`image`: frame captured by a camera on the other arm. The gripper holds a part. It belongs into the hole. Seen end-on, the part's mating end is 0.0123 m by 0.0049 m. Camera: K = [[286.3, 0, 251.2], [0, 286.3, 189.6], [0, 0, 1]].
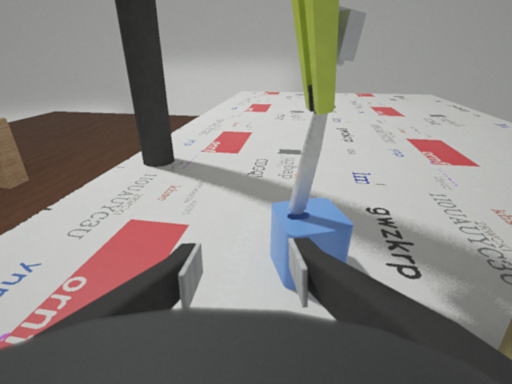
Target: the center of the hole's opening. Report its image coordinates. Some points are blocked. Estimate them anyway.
(299,215)

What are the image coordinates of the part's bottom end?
(296,213)

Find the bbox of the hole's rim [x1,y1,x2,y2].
[287, 211, 311, 220]

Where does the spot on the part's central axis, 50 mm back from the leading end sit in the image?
(313,140)

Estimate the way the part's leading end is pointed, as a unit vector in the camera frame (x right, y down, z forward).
[-0.14, 0.89, 0.43]

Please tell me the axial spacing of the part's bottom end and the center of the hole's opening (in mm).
1.6 mm

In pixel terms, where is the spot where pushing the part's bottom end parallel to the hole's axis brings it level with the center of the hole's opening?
(296,215)

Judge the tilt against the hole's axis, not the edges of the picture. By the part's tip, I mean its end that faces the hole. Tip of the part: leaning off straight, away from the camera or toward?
Toward

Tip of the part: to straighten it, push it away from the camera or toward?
Away

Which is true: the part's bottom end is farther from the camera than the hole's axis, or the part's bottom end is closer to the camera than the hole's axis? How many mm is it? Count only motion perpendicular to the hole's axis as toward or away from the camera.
Farther, 0.4 mm

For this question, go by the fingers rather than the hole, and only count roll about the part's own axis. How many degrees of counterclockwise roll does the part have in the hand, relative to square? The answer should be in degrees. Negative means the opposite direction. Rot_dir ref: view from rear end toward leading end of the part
+6

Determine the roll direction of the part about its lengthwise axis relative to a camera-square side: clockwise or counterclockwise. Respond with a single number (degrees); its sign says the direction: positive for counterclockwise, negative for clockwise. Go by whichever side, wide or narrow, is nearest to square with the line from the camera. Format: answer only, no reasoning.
+33

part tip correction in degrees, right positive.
8

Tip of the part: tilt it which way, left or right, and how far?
8° to the right
